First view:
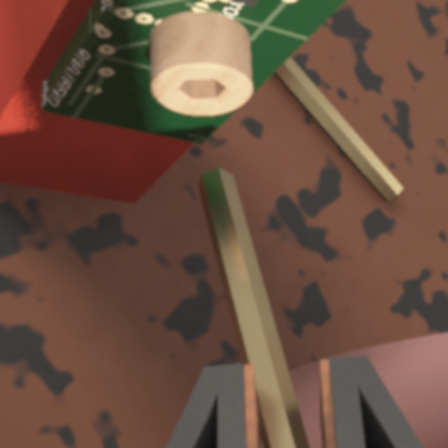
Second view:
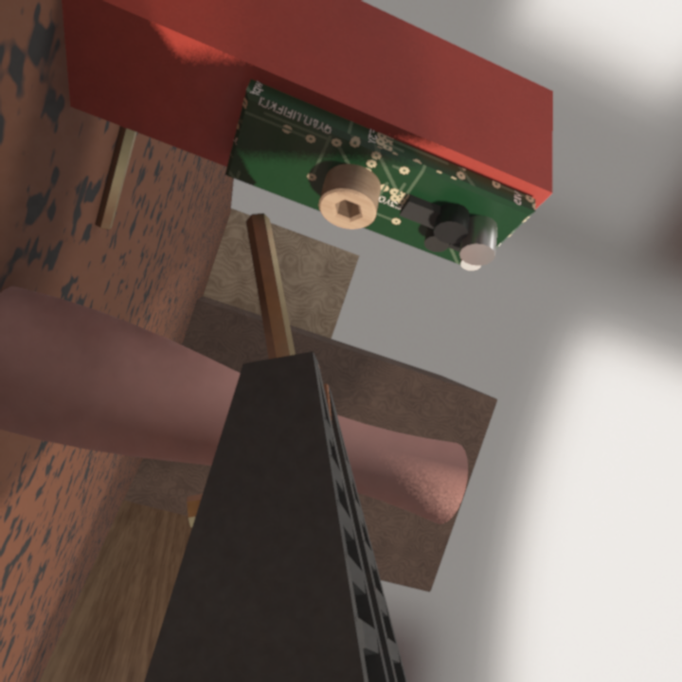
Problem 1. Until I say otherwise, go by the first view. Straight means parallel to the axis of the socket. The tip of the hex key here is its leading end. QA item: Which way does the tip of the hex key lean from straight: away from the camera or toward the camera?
The tip leans 21° away from the camera.
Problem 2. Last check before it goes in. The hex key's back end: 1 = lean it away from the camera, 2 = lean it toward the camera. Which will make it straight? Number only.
1
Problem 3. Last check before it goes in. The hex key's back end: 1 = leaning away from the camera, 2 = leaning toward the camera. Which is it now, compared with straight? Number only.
2
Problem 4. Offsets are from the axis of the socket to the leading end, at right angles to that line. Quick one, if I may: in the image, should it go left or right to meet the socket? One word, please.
left
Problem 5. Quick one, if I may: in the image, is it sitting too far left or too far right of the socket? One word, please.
right
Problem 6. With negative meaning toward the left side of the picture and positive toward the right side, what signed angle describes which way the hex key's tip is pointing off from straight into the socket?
-9°
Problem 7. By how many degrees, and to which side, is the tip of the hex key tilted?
9° to the left
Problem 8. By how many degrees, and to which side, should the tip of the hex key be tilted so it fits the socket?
9° to the right
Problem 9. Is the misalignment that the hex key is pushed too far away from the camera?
Yes
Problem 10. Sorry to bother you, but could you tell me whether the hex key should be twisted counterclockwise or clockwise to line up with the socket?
Clockwise
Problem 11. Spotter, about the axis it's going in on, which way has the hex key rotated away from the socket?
Counterclockwise
